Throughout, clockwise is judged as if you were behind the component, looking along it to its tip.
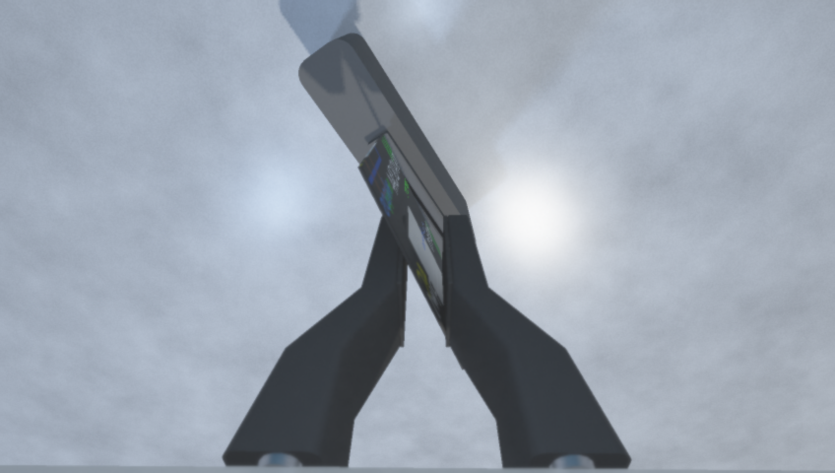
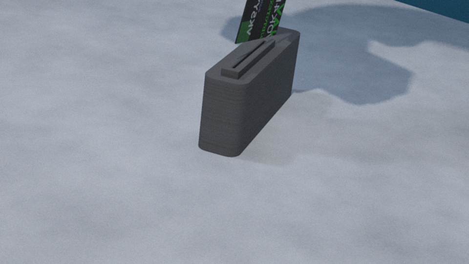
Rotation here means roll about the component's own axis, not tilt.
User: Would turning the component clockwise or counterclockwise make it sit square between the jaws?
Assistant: clockwise
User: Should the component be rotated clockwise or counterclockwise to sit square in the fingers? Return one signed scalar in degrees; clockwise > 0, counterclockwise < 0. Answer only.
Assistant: 25
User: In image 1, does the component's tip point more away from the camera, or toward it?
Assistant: away
